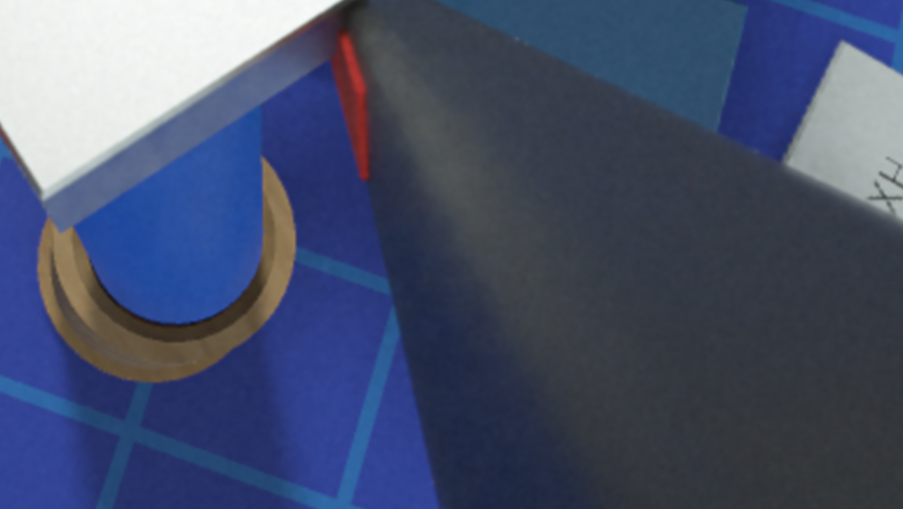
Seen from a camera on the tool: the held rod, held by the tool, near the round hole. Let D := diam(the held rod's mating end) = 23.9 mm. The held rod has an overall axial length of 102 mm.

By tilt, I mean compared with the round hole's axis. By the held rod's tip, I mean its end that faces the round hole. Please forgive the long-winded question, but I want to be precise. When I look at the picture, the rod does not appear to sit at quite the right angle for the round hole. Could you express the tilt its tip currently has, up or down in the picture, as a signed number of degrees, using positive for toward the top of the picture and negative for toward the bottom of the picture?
-7°

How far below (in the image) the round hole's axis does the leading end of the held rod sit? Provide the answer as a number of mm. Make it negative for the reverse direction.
-0.1
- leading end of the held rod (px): [175, 234]
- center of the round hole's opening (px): [174, 236]
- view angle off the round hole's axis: 7°

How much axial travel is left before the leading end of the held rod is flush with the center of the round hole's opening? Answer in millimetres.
Hard to tell when looking along the axis: about 0 to 18 mm. A side view would help.
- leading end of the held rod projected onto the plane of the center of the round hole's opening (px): [174, 235]
